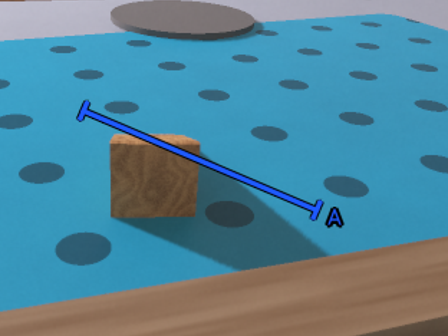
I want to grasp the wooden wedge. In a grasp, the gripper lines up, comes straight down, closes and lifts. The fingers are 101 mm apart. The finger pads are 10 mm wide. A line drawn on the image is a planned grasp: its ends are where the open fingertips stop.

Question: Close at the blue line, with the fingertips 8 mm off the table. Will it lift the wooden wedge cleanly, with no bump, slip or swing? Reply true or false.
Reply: false
